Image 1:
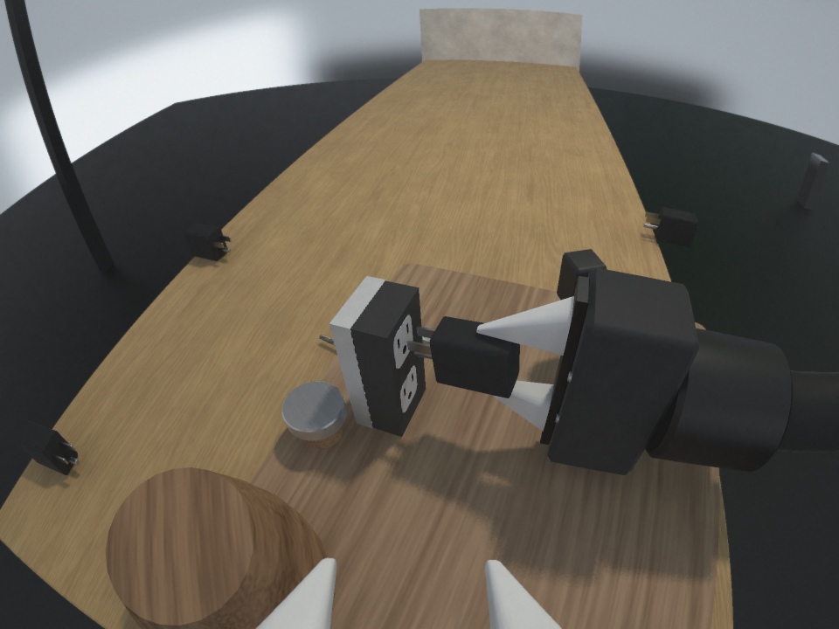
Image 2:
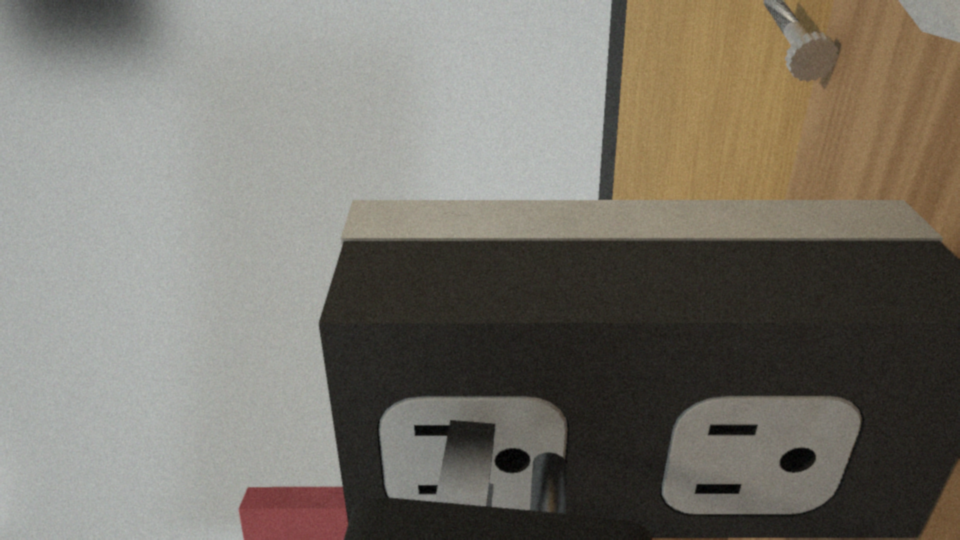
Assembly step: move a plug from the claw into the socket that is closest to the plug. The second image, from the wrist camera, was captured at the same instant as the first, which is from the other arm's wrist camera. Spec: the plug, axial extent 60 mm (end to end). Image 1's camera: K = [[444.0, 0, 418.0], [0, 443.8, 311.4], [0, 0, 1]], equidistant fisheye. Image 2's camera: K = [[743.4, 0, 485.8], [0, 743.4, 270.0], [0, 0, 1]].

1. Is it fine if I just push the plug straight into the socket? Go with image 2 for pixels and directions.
Not yet. Tilt the plug's tail end 6° right and 2° to the near side, pivoting on its tip. Shift the plug 5 mm left and 5 mm to the far side. Then slide it straight in.
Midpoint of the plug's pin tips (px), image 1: (413, 344)
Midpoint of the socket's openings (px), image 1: (403, 342)
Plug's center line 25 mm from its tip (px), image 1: (453, 352)
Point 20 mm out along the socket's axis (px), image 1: (436, 350)
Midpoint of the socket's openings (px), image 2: (473, 460)
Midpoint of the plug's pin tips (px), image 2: (508, 457)
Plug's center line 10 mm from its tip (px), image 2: (503, 516)
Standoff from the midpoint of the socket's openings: 4 mm
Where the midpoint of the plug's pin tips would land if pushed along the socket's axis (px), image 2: (507, 438)
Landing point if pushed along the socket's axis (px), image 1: (407, 342)

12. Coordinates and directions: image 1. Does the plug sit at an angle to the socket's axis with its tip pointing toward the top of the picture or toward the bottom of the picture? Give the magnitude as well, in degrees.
2° down

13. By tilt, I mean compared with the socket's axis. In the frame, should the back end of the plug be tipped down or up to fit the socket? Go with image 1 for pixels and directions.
down

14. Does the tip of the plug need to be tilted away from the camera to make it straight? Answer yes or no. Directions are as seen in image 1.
no

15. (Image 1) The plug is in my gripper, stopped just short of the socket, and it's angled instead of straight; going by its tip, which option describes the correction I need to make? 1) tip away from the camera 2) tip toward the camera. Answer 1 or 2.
2
